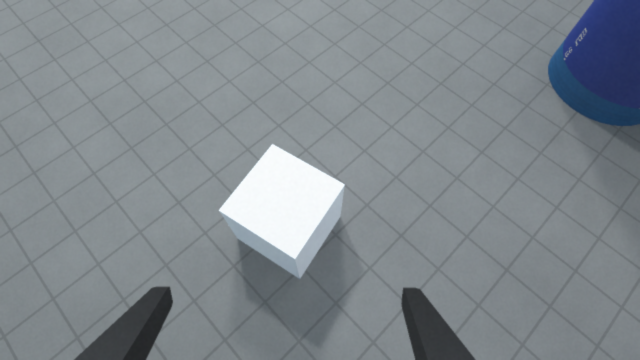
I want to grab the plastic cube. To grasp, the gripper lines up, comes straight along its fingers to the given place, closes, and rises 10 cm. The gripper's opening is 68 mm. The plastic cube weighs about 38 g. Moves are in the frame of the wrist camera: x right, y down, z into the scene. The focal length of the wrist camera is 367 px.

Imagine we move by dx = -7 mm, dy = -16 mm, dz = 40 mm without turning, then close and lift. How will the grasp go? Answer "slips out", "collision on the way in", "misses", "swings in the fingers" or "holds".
holds

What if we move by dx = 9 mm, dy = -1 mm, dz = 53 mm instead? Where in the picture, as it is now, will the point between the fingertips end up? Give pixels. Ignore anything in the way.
(317, 254)

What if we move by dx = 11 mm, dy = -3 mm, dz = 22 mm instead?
(324, 268)
